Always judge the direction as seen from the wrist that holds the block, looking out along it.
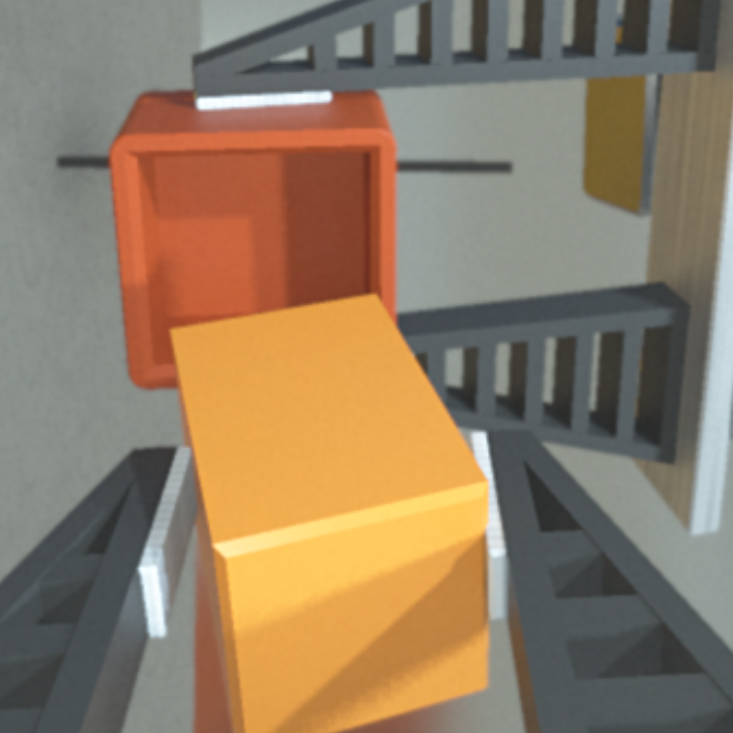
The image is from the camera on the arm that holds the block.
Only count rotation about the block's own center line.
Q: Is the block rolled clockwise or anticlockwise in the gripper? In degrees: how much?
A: 1° clockwise

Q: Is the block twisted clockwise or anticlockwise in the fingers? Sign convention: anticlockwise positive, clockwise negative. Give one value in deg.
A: -1
